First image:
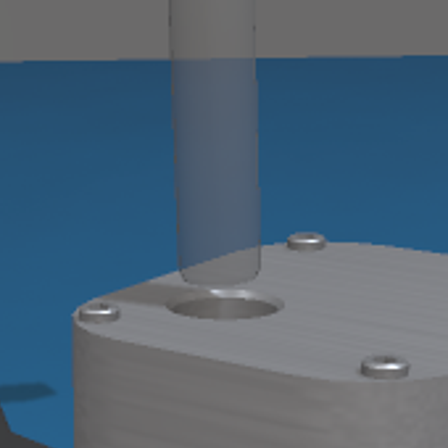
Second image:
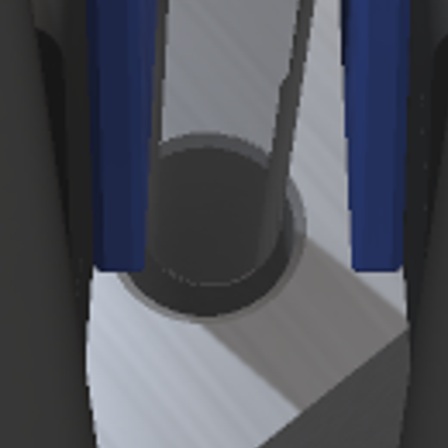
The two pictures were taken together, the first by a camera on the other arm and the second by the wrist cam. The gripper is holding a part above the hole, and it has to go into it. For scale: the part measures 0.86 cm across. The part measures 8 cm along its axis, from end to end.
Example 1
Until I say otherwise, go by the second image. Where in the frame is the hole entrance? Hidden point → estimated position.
(205, 226)

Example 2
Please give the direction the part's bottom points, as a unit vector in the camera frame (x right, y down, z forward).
[-0.05, 0.48, 0.88]

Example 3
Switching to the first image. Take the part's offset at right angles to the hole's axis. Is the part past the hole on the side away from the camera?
Yes

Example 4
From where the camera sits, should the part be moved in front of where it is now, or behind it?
in front

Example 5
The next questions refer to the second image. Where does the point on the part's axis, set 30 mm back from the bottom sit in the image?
(229, 20)

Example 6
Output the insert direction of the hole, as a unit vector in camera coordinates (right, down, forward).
[0.00, 0.47, 0.88]

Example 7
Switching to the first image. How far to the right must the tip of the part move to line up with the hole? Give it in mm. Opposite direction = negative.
0.5

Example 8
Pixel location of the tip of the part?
(219, 276)

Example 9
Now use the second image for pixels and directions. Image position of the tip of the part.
(209, 224)

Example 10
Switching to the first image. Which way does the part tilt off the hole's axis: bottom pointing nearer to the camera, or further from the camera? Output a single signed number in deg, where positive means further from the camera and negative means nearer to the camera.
1

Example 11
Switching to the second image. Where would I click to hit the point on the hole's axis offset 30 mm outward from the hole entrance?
(198, 30)

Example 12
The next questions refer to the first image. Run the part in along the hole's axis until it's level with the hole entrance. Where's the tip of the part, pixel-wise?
(219, 302)

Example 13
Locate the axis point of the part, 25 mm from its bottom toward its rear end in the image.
(212, 43)

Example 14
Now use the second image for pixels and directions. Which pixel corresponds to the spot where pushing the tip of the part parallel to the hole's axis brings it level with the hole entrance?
(210, 240)

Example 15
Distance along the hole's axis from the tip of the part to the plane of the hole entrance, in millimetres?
2.9 mm

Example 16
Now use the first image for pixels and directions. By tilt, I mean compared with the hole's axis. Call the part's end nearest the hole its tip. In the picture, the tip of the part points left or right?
right

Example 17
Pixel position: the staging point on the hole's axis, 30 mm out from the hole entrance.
(228, 22)

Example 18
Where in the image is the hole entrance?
(224, 304)

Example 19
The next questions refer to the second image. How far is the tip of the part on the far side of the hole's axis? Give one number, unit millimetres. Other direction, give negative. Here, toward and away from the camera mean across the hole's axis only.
-0.9

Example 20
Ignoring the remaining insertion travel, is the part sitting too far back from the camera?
No.
